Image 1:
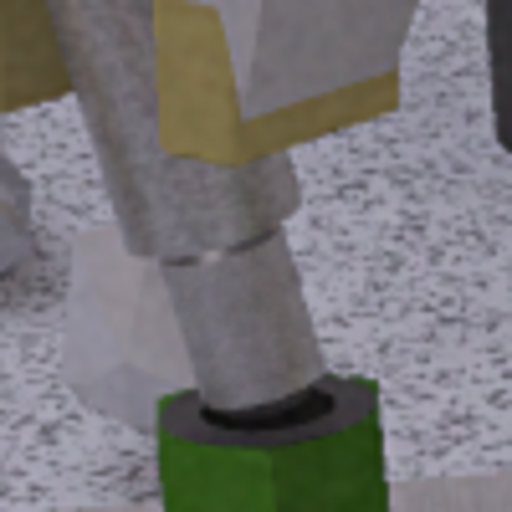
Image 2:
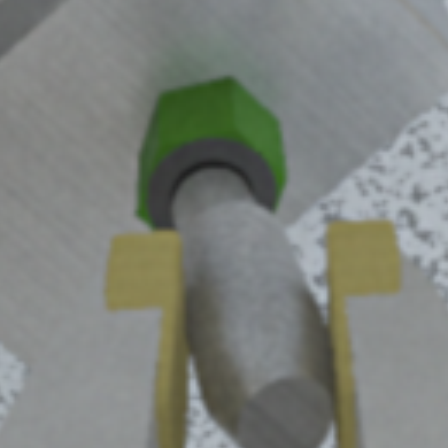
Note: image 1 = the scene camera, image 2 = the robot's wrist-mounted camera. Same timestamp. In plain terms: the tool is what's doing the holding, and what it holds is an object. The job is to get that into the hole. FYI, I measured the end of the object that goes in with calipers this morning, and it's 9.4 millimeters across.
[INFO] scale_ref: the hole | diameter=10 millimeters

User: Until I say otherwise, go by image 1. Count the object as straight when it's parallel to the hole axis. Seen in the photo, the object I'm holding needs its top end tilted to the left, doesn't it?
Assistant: No
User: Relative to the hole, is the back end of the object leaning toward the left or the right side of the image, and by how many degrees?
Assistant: Toward the left side, 11 degrees
